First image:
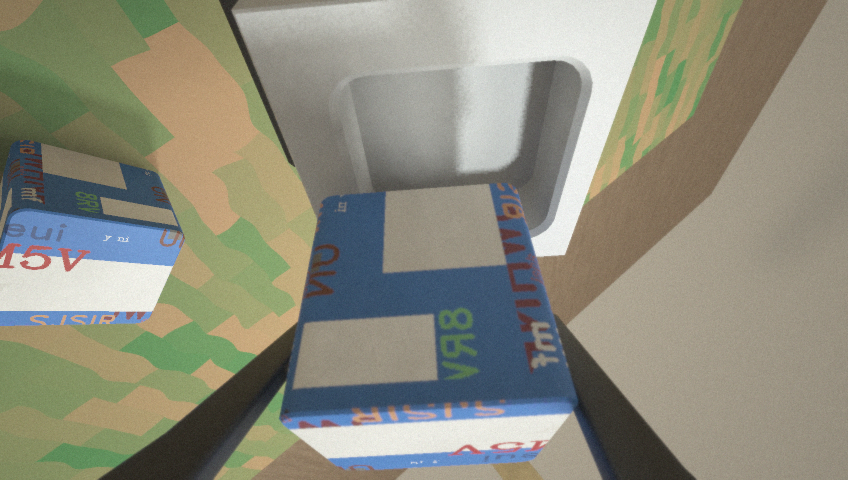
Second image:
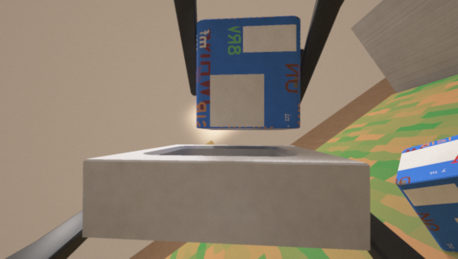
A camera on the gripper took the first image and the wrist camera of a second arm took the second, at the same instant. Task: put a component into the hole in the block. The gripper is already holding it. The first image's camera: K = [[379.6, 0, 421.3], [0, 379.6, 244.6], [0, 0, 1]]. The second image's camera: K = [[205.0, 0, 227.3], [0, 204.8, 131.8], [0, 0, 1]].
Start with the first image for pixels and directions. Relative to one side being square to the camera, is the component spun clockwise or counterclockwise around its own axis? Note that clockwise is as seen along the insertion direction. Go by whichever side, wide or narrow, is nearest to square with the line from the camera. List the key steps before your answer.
Across its leading end, its midline runs from (341,256) to (506,245)
Square to the camera, that would run from (341,255) to (506,247)
So it's rolled about 2° counterclockwise
So: counterclockwise
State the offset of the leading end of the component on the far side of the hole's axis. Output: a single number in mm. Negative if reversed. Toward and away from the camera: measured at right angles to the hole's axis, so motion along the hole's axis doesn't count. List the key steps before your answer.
The first image: leading end at (423,251), hole at (458,174)
The second image: leading end at (246,129), hole at (224,149)
Let g be the gap along the axis, d the offset away from the first image's camera, and s the offset to the right in the first image
s ≈ -13.1 mm
In the first image it looks 22.4 mm out along the axis: 0.65 g + 0.76 d + 0.07 s = 22.4
In the second image it looks 13.0 mm out along the axis: 1.0 g + 0.08 d = 13.0
Solving: g = 11.3 mm, d = 21.0 mm
So: 21.0
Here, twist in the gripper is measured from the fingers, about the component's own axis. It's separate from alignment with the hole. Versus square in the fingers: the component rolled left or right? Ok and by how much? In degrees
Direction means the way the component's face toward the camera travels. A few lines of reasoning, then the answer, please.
Across its leading end, its midline runs from (341,256) to (506,245)
Square in the fingers, that would run from (341,256) to (506,245)
So it's rolled about 0°
So: 0°
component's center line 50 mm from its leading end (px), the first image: (431,412)
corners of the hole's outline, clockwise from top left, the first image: (328,83), (592,60), (544,235), (372,247)
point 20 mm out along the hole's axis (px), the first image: (465,223)
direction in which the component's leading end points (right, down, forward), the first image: [-0.03, -0.77, 0.64]
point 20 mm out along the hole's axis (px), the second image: (224,112)
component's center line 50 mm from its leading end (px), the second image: (246,52)
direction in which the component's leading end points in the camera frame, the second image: [0.00, 1.00, -0.01]
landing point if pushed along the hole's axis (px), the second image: (246,147)
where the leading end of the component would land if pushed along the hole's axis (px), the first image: (422,225)
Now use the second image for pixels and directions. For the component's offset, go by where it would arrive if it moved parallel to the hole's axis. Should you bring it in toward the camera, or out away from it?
In toward the camera
